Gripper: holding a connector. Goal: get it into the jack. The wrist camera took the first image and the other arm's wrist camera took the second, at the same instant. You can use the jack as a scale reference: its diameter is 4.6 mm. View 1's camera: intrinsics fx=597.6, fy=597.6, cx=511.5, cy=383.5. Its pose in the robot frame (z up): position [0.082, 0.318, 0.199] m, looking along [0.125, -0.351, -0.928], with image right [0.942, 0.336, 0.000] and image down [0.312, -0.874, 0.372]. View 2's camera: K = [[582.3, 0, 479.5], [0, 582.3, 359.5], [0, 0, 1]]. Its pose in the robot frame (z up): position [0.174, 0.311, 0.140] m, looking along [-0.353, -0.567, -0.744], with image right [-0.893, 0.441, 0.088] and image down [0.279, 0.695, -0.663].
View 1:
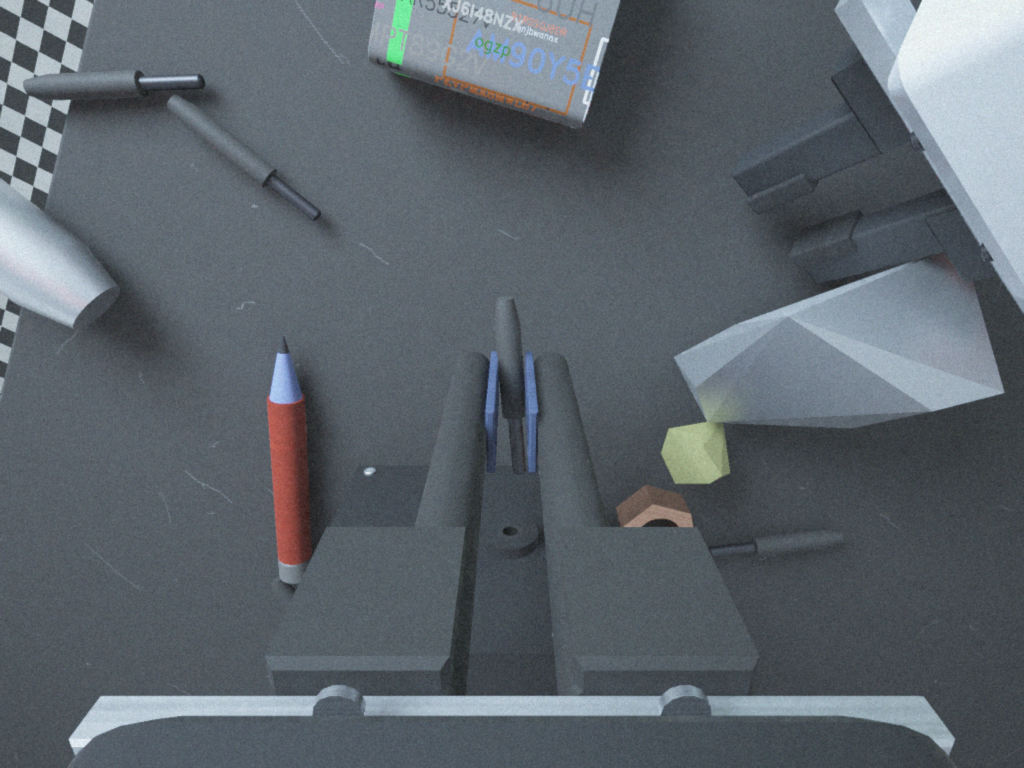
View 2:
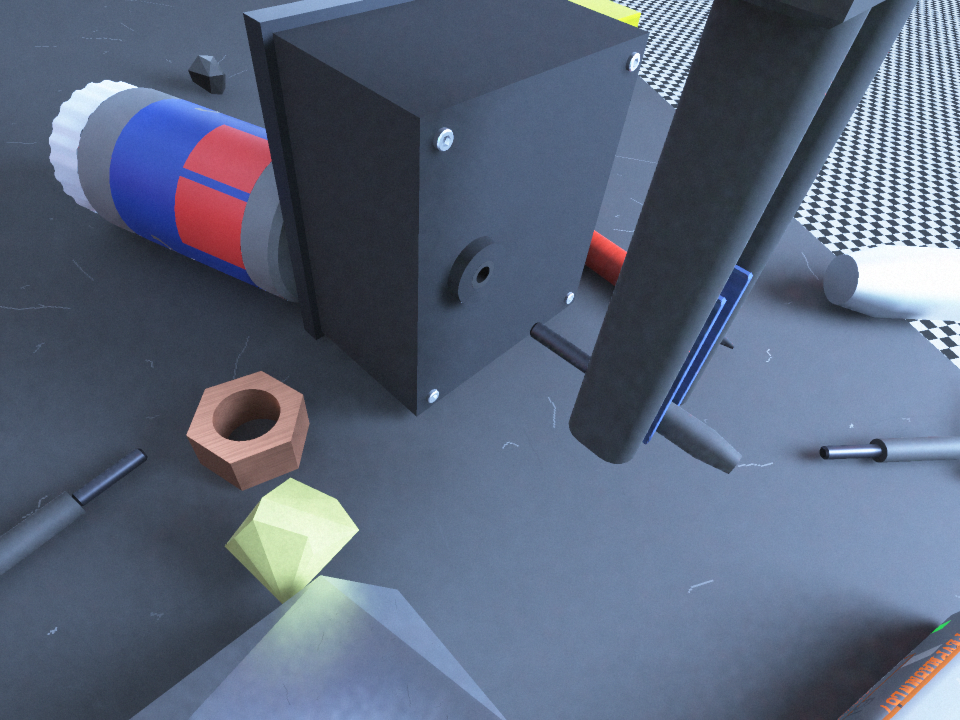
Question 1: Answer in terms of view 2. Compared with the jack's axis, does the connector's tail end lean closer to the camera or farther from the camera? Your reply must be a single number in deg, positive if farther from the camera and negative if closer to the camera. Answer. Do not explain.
+5
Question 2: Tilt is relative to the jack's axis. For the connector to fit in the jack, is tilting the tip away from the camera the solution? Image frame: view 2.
Yes
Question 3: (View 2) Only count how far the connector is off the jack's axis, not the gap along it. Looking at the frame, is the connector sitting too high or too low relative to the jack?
Too low
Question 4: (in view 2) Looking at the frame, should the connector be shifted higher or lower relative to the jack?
Higher
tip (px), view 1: (519, 472)
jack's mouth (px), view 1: (510, 531)
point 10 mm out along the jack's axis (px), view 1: (510, 502)
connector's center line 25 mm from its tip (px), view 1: (512, 391)
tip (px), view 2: (533, 327)
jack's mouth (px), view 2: (482, 274)
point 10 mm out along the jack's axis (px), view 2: (513, 295)
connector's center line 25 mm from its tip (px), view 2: (624, 390)
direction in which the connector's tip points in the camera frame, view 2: [-0.76, -0.56, 0.33]
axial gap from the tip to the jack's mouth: 19.2 mm
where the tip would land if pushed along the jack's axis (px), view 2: (474, 285)
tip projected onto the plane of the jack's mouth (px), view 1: (519, 527)
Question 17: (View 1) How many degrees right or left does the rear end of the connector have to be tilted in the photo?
5° right.
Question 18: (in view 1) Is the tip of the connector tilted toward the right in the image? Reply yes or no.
yes
